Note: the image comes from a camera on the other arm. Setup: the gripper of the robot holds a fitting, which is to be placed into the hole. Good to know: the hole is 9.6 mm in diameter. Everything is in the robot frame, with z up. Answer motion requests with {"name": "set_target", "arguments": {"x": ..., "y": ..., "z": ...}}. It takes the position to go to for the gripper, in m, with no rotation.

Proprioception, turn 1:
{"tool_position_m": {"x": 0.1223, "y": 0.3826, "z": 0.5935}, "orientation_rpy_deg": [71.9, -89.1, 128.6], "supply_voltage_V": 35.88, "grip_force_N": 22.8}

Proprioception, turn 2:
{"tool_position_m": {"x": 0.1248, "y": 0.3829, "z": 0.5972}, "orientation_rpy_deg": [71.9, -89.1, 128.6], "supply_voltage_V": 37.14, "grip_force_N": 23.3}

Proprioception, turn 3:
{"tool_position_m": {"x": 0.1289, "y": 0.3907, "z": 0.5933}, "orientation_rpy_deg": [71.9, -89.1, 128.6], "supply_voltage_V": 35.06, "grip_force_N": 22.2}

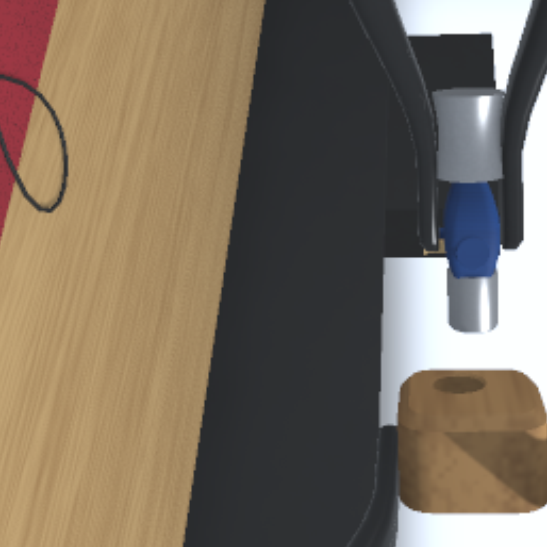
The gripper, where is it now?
{"x": 0.1289, "y": 0.3907, "z": 0.5933}
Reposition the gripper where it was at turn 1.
{"name": "set_target", "arguments": {"x": 0.1223, "y": 0.3826, "z": 0.5935}}
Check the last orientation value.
[71.9, -89.1, 128.6]
